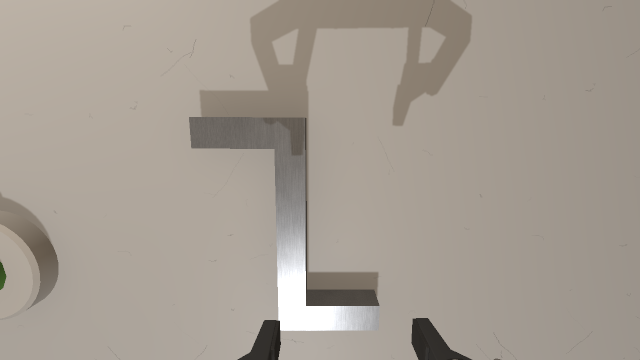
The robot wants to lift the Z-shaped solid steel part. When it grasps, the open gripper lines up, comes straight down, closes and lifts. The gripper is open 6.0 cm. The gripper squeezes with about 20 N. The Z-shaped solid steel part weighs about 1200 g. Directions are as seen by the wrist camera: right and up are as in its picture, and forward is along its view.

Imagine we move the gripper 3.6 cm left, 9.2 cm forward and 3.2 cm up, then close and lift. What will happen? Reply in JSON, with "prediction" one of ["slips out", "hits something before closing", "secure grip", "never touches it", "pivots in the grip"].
{"prediction": "secure grip"}

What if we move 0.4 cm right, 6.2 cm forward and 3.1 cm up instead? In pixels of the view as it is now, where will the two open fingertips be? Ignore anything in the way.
[299, 238] and [389, 237]

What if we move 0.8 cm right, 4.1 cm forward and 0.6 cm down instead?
[303, 306] and [403, 304]

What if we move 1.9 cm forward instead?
[285, 313] and [400, 311]

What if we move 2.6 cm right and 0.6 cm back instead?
[338, 339] and [476, 338]

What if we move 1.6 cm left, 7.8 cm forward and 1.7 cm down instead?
[273, 299] and [355, 298]

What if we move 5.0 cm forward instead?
[291, 290] and [386, 289]

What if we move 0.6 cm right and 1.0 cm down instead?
[293, 354] and [424, 352]

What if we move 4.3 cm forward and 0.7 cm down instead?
[290, 306] and [389, 305]
